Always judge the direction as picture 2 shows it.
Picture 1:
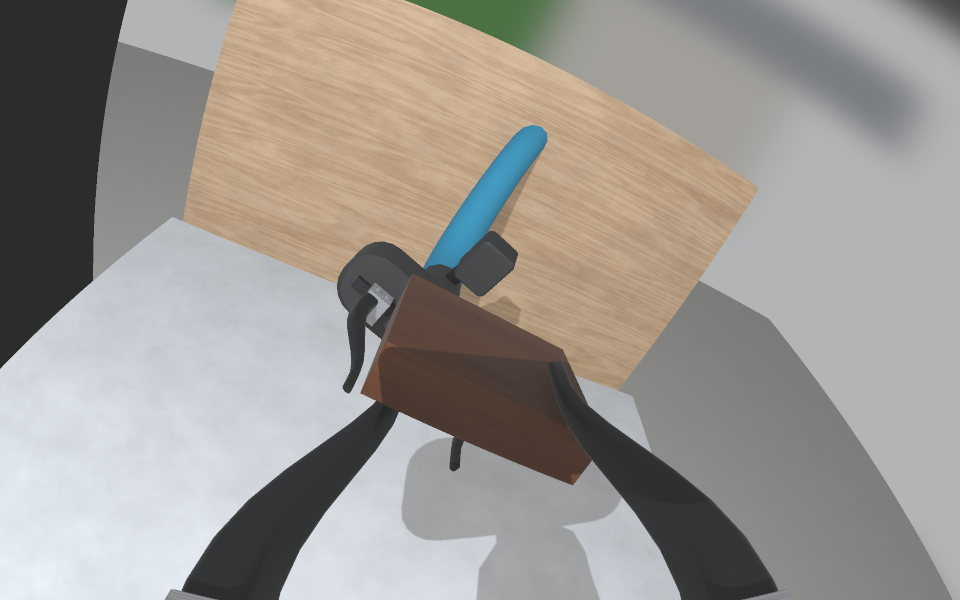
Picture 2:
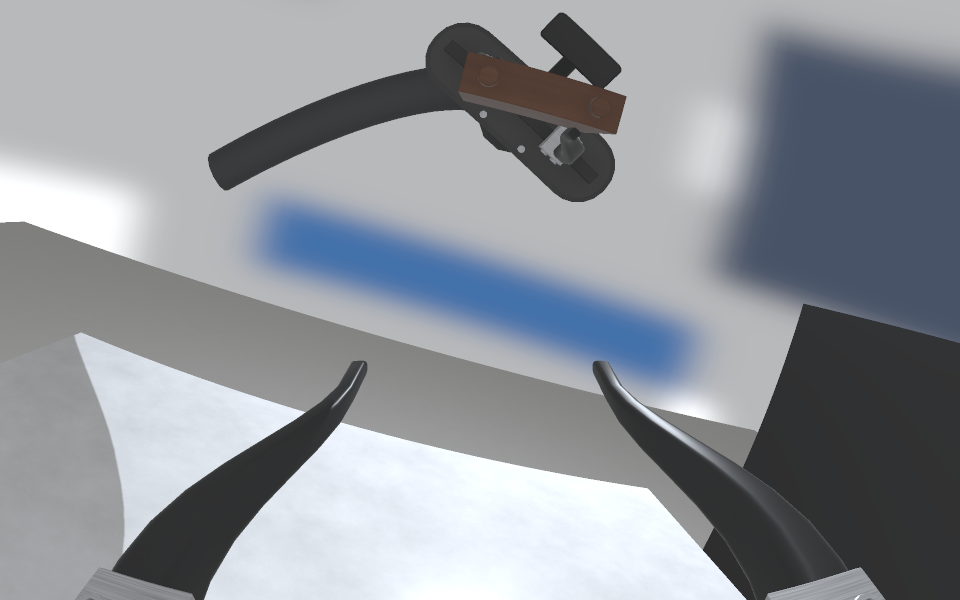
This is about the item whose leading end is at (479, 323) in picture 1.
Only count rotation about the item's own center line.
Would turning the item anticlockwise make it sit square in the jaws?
No

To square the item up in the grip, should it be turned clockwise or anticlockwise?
Clockwise
